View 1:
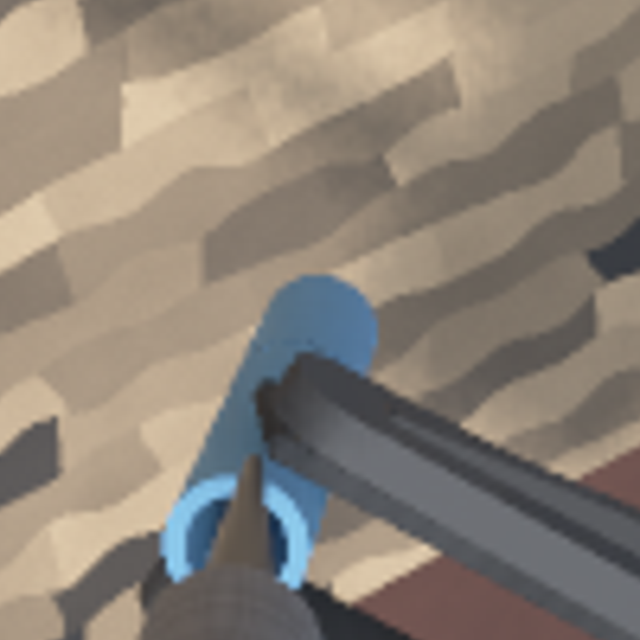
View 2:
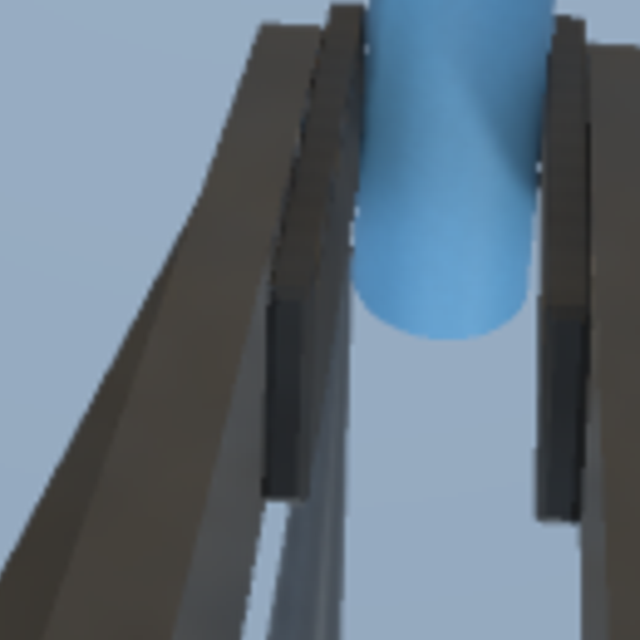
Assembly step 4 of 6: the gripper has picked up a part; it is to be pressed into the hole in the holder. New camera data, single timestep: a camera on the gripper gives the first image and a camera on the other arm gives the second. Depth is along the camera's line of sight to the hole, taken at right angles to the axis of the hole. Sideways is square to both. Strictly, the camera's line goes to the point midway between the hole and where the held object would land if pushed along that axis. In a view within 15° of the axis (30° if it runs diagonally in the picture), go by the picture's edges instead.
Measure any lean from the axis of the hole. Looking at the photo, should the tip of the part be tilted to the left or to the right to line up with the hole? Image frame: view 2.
To the left.
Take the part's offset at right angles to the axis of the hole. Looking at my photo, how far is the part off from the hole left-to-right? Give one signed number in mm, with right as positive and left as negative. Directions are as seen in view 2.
-6 mm
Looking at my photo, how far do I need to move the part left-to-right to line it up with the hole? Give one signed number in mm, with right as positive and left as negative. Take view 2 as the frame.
+6 mm
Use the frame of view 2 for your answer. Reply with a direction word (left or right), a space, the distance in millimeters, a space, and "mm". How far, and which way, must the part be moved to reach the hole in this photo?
right 6 mm
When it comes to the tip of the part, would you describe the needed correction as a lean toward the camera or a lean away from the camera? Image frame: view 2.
Toward
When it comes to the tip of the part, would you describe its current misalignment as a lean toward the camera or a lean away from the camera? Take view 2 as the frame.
Away
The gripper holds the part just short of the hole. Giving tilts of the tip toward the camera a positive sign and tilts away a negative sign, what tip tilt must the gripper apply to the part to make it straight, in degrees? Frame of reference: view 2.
+4°
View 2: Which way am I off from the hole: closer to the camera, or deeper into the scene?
Deeper into the scene.
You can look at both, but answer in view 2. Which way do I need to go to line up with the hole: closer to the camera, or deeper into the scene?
Closer to the camera.
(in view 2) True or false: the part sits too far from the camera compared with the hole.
True
